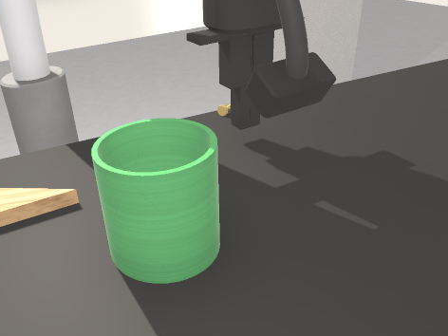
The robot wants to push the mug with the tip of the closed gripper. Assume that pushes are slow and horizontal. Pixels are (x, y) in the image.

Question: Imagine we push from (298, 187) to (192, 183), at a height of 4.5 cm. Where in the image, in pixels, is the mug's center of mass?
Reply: (162, 199)

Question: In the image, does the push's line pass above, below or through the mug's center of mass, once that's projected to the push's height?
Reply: Through it

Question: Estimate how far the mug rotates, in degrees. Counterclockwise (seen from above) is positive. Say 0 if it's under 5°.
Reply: 0
